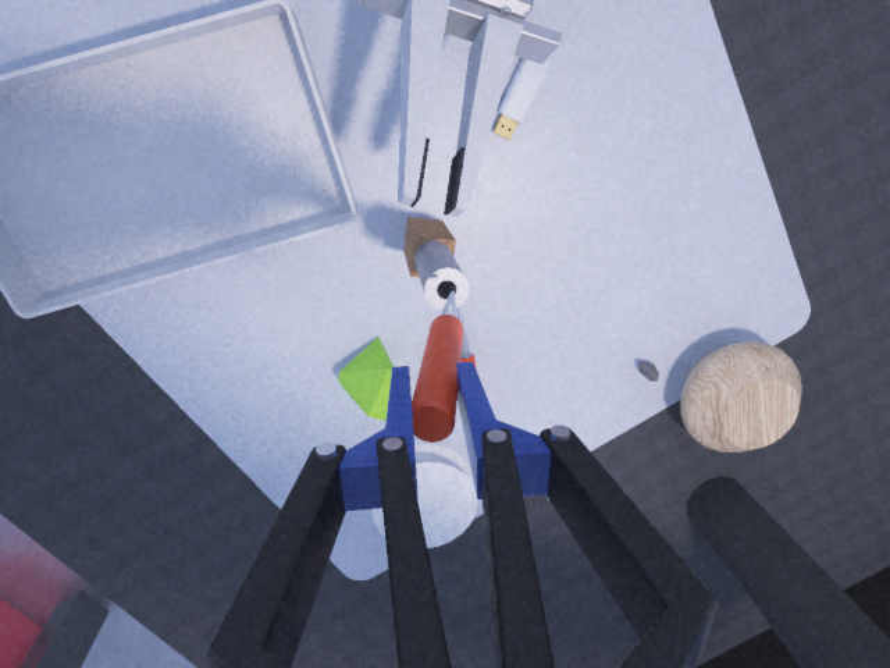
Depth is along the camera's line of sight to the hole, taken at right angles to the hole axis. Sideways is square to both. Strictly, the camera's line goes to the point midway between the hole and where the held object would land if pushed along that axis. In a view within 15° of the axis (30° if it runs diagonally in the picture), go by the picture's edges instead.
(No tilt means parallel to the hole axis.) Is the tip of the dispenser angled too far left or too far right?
Too far right
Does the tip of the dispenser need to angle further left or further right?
Further left
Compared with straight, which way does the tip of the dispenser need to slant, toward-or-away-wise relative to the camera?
Toward the camera
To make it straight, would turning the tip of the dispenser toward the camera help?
Yes
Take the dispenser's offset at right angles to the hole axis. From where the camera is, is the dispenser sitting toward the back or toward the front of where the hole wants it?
front
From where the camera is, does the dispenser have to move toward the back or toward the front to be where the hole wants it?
back
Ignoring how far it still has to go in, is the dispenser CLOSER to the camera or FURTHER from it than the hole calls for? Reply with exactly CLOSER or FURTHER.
CLOSER
